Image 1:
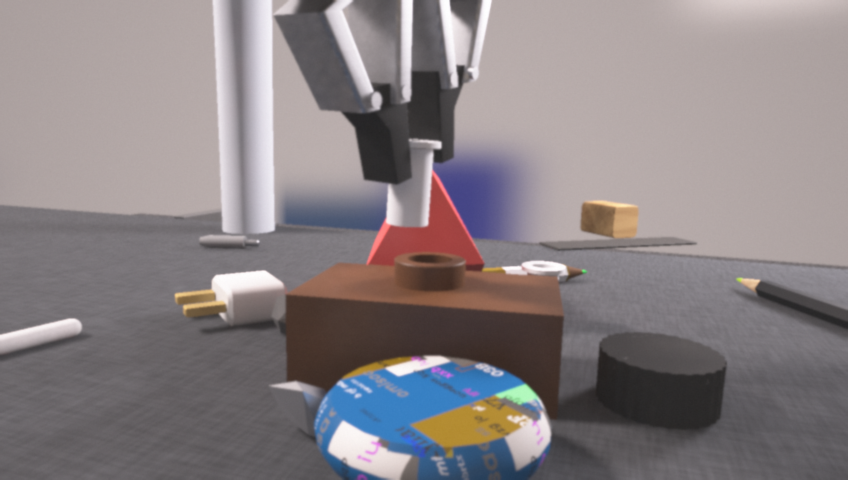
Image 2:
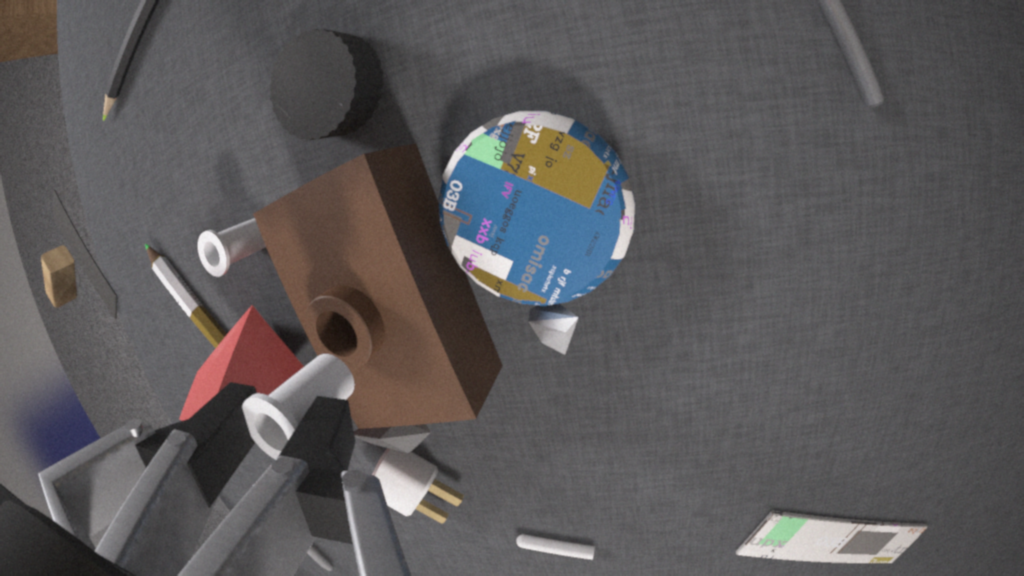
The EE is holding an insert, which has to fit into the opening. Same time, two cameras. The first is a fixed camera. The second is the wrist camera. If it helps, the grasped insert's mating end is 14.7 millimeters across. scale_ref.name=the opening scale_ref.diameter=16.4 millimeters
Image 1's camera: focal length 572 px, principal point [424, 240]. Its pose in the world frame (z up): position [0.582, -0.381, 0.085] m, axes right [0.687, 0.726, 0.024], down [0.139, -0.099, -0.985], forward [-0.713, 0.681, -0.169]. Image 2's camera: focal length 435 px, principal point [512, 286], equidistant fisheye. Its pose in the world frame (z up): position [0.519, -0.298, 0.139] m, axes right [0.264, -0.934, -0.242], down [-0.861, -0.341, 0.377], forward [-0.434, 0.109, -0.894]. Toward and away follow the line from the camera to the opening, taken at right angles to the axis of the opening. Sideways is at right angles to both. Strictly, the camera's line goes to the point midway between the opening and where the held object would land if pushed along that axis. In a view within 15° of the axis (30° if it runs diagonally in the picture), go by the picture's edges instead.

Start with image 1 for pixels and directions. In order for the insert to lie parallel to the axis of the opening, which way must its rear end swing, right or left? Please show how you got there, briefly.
Tip at [407, 223]
20 mm back along its center line: [410, 167]
If it were straight, that would be at [408, 166]
The difference has a component of 2.7 px right
At about 2.86 px/mm, that's 2.7 / 2.86 = 0.9 mm
Its rear end leans asin(0.9 / 20) = 3° that way, so its tip points left
Answer: Left
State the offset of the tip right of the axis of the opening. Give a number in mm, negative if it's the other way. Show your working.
Tip at [407, 223], opening at [430, 258]
Gap along the axis ≈ 13.3 mm
Pushed straight in, it lands at [406, 259]
Its miss has a component of 23.6 px left
Scale that way ≈ 2.75 px/mm
Offset = 23.6 / 2.75 = 8.6 mm
Answer: -8.6
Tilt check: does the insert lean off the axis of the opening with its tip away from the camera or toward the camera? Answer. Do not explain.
Away
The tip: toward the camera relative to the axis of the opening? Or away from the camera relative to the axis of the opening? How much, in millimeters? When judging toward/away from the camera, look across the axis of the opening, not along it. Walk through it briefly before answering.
Image 1: tip at [407, 223], opening at [430, 258]
Image 2: tip at [333, 376], opening at [336, 334]
Let g be the gap along the axis, d the offset away from image 1's camera, and s the offset to the right in image 1
s ≈ -8.6 mm
In image 1 it looks 12.5 mm out along the axis: 0.98 g + 0.2 d = 12.5
In image 2 it looks 8.7 mm out along the axis: 0.73 g + 0.68 d - 0.08 s = 8.7
Solving: g = 13.3 mm, d = -2.4 mm
Answer: Toward, 2.4 mm
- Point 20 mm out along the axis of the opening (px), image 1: [431, 204]
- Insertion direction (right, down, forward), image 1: [-0.02, 0.99, 0.17]
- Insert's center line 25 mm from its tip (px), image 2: [280, 423]
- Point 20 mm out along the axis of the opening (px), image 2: [298, 366]
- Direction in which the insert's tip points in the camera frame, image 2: [0.24, -0.32, 0.92]
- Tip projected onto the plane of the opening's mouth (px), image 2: [356, 354]
